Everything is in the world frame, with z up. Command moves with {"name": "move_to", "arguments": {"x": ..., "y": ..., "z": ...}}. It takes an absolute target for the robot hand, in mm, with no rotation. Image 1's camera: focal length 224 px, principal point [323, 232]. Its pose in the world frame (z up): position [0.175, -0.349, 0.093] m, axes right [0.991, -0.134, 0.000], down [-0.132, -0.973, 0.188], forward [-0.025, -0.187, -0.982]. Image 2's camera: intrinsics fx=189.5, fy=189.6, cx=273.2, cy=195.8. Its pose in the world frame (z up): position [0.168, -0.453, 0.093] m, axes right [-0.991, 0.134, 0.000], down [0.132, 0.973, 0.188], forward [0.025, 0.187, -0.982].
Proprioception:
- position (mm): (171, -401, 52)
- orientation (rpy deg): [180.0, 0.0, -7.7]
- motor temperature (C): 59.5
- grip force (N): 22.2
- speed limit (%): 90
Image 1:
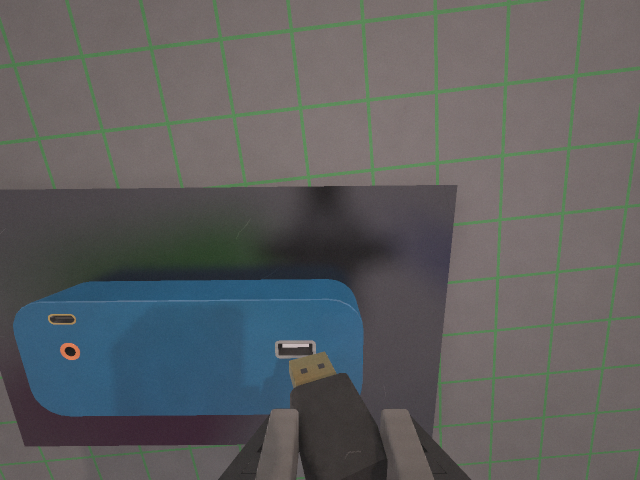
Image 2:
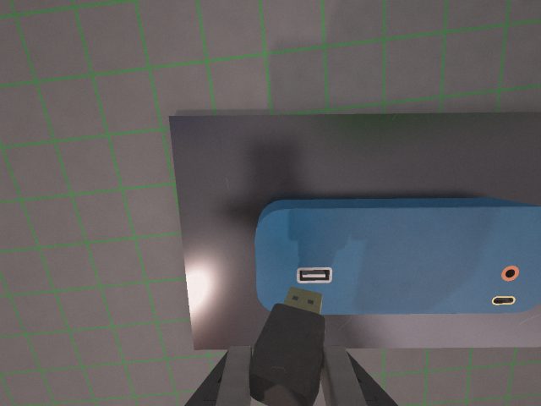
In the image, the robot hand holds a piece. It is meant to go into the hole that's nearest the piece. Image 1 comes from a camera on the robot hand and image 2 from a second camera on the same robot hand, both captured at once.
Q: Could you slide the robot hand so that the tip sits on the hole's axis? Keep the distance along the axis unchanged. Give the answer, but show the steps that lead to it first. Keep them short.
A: Now at (171, -401, 52)
Move by (-5, -2, 0)
x: 171 - 5 = 166
y: -401 - 2 = -403
z: 52 + 0 = 52
So: {"name": "move_to", "arguments": {"x": 166, "y": -403, "z": 52}}
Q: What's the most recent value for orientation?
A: [180.0, 0.0, -7.7]
